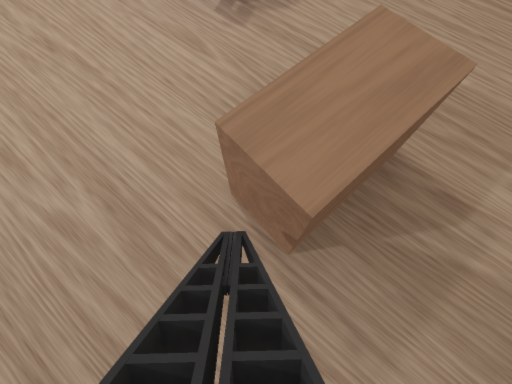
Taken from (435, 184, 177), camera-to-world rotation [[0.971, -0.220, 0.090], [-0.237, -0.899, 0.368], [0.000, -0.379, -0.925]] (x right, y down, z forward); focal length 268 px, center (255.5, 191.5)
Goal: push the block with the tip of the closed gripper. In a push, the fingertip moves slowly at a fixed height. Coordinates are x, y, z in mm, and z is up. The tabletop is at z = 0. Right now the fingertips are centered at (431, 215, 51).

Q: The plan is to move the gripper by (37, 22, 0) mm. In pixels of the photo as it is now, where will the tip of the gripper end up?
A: (293, 178)

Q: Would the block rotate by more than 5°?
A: No.

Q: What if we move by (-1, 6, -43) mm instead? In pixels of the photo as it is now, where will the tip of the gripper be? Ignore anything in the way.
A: (235, 243)

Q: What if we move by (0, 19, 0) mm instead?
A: (225, 199)
